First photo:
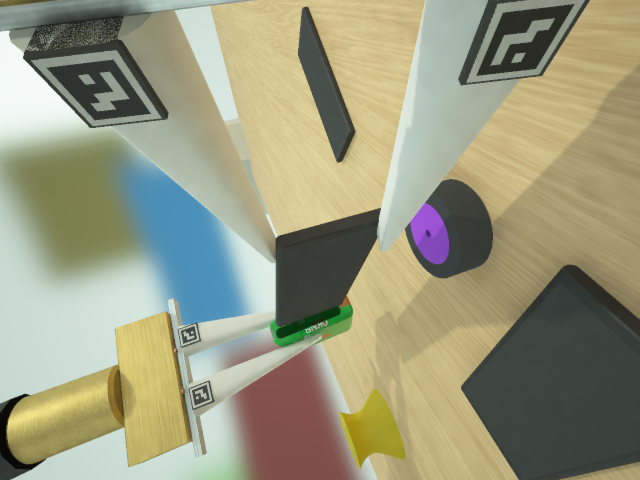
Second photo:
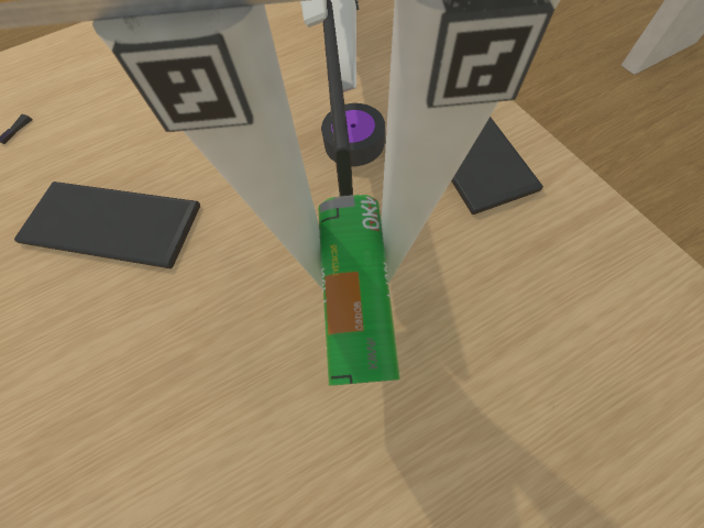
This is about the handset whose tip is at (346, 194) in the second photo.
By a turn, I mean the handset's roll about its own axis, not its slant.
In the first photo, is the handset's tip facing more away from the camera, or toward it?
away
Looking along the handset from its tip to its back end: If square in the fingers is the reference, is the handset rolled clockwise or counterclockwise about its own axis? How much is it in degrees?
clockwise, 17 degrees
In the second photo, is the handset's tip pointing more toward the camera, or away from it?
toward
